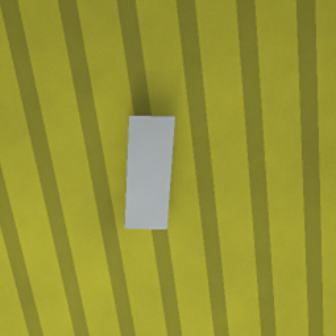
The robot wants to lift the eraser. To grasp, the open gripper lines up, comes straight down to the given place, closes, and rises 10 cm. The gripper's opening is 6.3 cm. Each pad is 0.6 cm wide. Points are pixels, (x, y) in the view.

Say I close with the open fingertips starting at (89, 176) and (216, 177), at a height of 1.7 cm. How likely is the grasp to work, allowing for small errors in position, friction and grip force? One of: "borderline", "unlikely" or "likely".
unlikely
